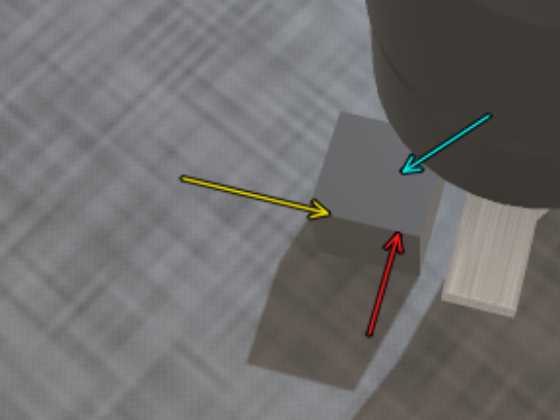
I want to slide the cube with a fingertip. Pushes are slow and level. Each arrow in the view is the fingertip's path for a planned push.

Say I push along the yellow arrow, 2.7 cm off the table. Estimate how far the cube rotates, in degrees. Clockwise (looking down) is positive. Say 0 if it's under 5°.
-11
